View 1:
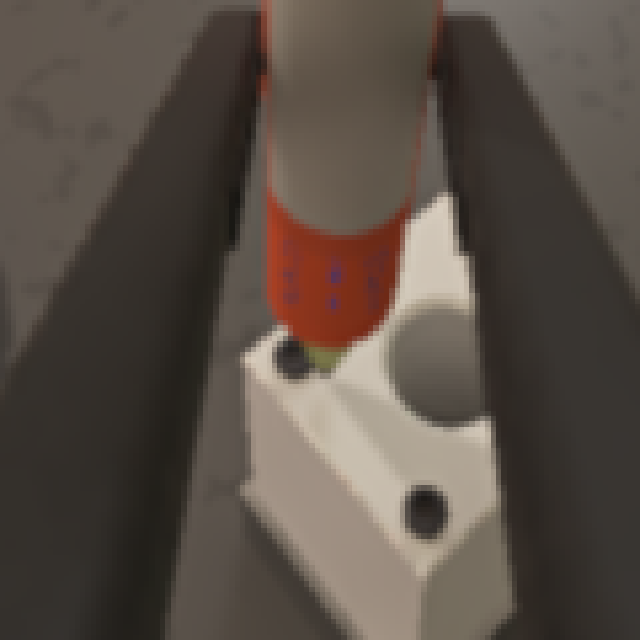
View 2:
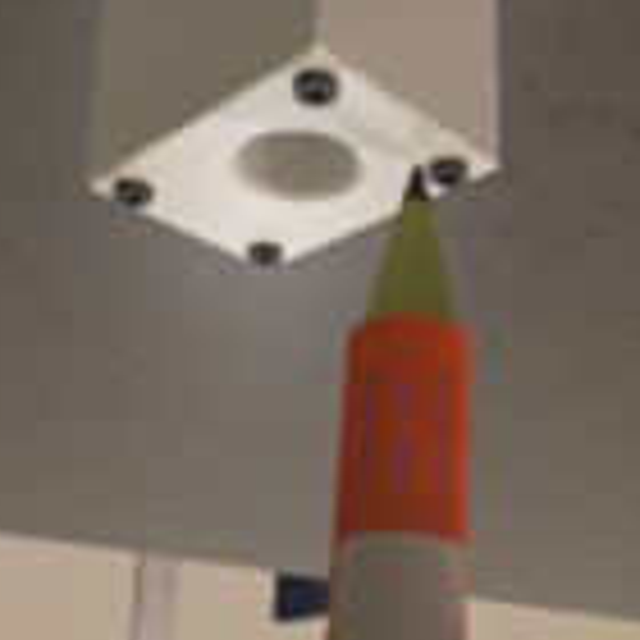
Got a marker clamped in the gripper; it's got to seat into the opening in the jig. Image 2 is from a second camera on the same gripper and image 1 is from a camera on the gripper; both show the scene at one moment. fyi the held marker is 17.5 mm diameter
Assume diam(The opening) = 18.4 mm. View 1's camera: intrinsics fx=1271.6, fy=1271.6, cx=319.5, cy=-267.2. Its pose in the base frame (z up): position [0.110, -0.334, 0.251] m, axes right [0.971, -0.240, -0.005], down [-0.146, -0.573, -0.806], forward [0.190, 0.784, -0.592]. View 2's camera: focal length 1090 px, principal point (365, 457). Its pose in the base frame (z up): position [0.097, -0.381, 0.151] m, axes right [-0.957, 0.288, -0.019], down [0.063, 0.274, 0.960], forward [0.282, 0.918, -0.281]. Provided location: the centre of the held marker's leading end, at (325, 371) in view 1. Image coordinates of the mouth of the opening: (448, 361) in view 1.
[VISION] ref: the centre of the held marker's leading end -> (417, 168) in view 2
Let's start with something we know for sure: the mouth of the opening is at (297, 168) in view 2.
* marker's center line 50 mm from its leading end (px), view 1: (337, 204)
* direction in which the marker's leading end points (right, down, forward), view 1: [-0.03, 0.74, 0.67]
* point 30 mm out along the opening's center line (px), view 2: (289, 350)
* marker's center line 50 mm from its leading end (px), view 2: (402, 480)
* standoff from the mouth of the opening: 2 mm
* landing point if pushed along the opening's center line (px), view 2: (417, 158)
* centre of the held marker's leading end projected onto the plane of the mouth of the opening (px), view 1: (325, 378)

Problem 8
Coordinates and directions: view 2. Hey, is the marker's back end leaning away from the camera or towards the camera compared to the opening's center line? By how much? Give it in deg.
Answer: towards, 5.7°

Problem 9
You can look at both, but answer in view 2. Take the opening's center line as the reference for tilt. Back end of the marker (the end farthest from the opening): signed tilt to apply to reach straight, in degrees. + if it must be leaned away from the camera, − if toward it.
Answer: 5.7°

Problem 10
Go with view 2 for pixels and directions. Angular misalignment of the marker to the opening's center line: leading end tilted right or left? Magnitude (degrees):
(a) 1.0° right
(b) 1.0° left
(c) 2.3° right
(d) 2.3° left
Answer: c

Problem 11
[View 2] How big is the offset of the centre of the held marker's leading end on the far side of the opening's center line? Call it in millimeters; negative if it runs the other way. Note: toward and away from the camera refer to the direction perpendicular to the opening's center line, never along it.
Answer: -4

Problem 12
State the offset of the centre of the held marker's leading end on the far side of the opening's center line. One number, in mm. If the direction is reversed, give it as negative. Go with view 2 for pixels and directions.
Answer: -4

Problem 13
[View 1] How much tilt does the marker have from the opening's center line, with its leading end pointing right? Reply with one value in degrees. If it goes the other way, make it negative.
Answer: -2.4
